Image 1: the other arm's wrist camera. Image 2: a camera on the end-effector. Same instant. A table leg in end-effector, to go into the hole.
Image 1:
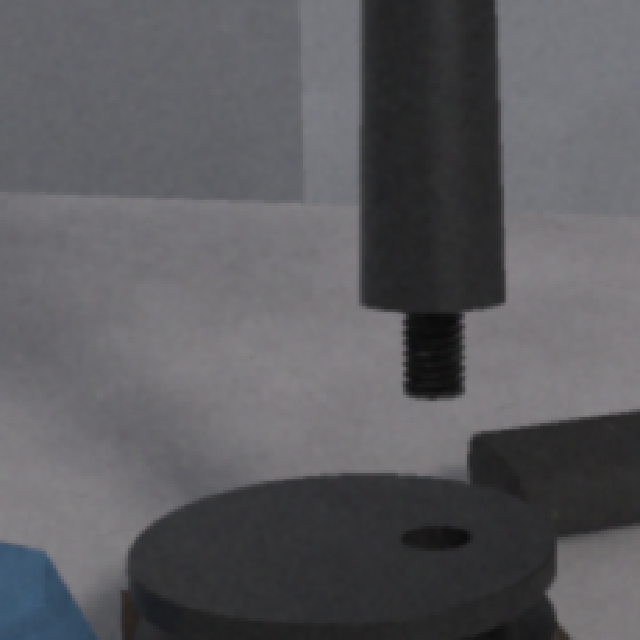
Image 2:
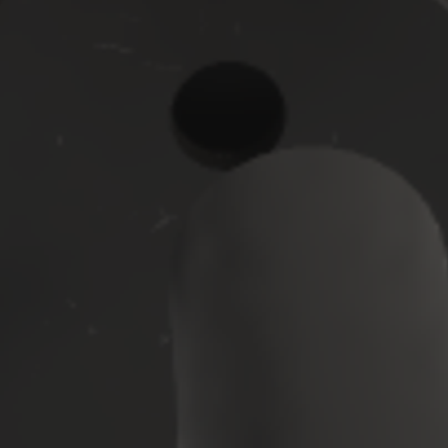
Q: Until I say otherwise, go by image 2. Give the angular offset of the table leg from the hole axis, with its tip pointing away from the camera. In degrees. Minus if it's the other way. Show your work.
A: Tip at (299, 210)
30 mm back along its center line: (317, 361)
If it were straight, that would be at (330, 364)
The difference has a component of 5.4 px closer to the camera
At about 11.84 px/mm, that's 5.4 / 11.84 = 0.5 mm
Its rear end leans asin(0.5 / 30) = 1° that way, so its tip points farther from the camera
Answer: 1
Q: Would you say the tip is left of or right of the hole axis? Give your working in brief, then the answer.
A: Tip at (299, 210), hole at (228, 116)
Gap along the axis ≈ 25.5 mm
Pushed straight in, it lands at (280, 113)
Its miss has a component of 52.2 px right
Scale that way ≈ 10.13 px/mm
Offset = 52.2 / 10.13 = 5.2 mm
Answer: right
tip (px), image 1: (434, 393)
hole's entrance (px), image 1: (436, 538)
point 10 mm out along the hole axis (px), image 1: (435, 479)
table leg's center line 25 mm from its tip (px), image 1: (431, 230)
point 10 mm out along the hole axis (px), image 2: (232, 152)
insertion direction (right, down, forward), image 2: [0.01, -0.48, 0.88]
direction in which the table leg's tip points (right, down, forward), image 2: [0.04, -0.47, 0.88]
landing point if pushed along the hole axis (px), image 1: (438, 549)
